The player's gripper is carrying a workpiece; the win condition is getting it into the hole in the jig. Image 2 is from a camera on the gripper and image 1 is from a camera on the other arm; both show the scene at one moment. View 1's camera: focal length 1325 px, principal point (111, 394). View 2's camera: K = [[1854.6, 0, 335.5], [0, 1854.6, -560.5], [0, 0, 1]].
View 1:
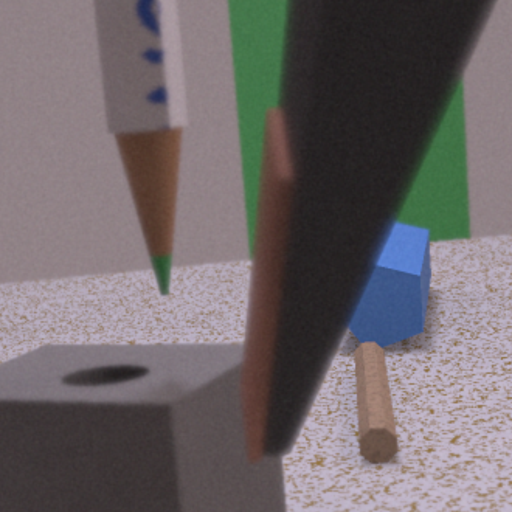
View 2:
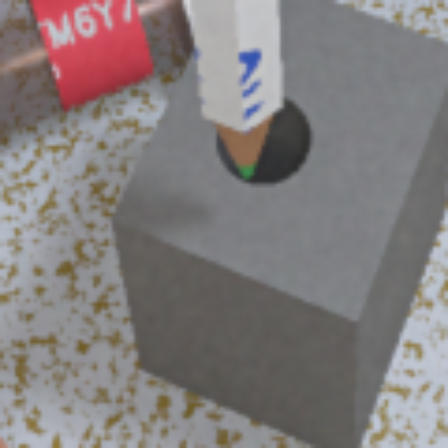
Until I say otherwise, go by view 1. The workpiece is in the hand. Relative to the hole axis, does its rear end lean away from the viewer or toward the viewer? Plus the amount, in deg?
0 degrees
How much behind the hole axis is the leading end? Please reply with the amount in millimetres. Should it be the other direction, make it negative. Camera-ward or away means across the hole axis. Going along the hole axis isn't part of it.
-2
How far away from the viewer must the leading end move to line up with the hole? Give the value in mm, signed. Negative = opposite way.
2
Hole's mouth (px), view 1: (105, 375)
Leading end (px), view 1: (164, 294)
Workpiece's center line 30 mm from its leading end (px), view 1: (137, 28)
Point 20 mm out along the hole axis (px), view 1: (86, 207)
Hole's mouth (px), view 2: (264, 138)
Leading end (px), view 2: (246, 173)
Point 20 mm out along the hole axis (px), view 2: (258, 52)
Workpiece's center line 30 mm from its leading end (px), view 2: (236, 34)
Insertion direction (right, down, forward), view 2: [0.00, 0.72, 0.70]
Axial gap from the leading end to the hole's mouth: 9 mm
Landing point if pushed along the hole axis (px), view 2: (249, 211)
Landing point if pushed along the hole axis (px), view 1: (172, 372)
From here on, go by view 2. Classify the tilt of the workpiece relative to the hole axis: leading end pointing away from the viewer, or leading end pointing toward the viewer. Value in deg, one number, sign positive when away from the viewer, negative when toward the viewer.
0
